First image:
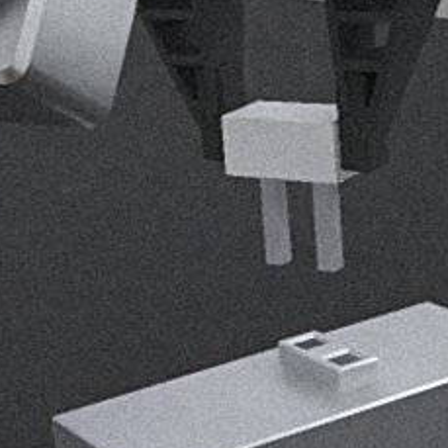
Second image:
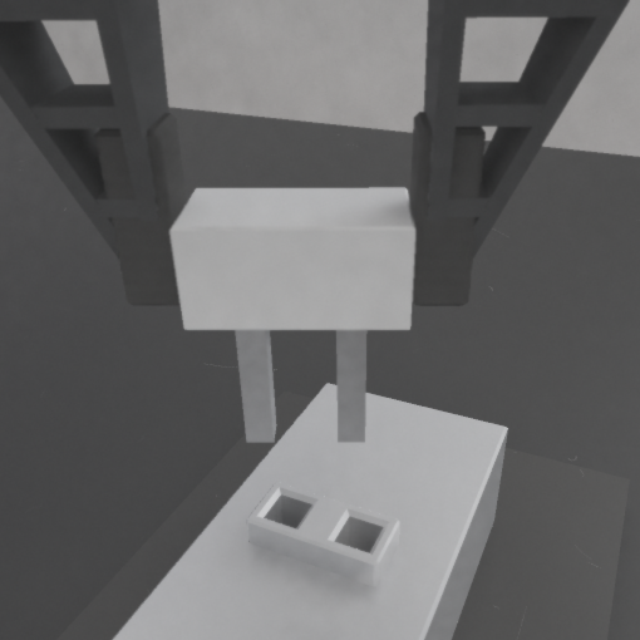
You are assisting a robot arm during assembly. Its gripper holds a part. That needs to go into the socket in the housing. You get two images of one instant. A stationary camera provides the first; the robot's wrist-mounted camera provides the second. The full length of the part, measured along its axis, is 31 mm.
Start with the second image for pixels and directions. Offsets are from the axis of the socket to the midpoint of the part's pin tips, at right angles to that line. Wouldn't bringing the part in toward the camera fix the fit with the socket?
No
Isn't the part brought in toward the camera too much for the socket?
Yes
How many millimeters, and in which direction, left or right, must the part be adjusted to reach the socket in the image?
1.9 mm, right
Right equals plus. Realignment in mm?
1.9 mm
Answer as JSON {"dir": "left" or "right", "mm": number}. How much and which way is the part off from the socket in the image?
{"dir": "left", "mm": 1.9}
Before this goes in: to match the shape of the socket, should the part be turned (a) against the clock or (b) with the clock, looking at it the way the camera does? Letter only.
b
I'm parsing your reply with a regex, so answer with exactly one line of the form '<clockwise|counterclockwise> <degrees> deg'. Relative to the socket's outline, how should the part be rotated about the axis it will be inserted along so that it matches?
clockwise 23 deg
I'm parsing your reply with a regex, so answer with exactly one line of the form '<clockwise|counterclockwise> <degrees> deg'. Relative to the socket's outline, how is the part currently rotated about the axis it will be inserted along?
counterclockwise 23 deg
